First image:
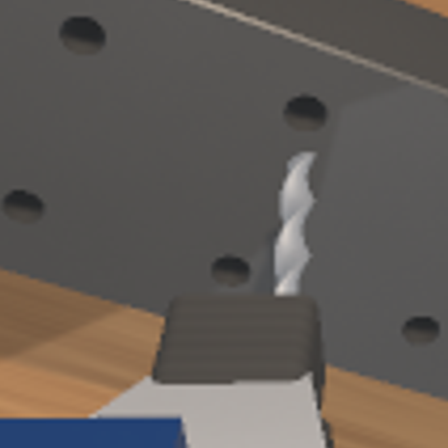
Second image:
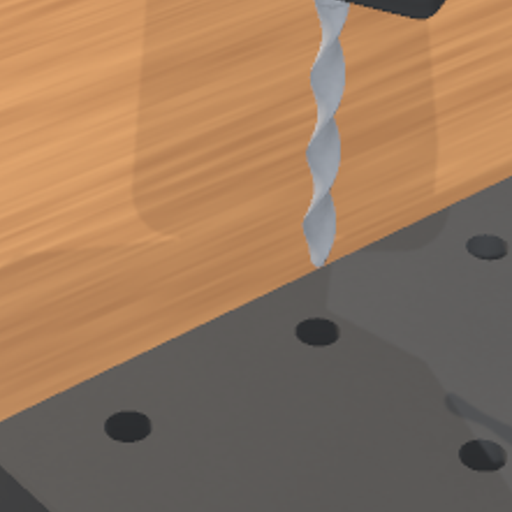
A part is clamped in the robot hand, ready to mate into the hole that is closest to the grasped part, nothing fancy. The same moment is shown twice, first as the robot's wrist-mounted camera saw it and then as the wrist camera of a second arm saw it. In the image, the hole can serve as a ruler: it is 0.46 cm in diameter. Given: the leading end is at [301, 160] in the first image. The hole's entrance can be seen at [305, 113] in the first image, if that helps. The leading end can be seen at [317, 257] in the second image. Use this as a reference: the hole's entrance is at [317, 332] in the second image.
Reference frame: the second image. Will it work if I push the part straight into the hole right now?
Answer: Yes. It's lined up and straight, so slide it straight in.
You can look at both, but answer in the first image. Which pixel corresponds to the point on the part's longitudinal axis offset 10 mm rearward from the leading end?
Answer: [295, 223]
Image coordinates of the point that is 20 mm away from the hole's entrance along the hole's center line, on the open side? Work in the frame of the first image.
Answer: [294, 234]
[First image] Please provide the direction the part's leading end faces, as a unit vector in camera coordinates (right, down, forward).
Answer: [-0.04, -0.60, 0.80]
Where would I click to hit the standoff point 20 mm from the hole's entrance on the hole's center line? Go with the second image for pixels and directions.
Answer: [327, 164]
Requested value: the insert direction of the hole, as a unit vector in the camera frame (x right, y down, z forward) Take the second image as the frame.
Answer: [-0.02, 0.73, 0.68]
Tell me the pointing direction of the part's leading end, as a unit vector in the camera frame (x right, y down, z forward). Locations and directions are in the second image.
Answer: [-0.02, 0.73, 0.68]
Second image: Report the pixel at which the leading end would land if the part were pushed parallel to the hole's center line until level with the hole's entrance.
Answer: [313, 330]
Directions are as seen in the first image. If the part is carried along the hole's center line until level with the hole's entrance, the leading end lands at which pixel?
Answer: [306, 109]
